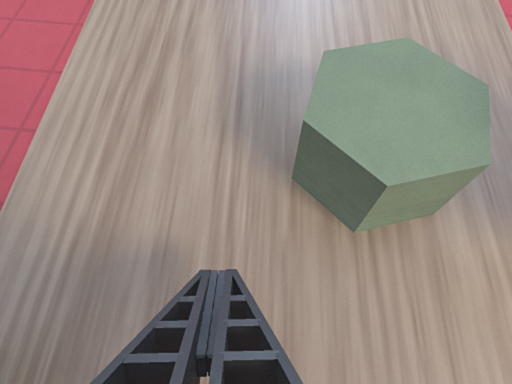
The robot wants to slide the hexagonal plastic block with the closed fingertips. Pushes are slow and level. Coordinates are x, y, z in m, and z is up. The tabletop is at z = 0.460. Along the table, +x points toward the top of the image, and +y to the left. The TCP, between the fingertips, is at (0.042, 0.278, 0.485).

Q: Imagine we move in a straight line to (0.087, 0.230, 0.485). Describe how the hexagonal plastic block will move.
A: It slides along with almost no turn.

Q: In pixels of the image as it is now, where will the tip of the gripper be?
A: (354, 156)
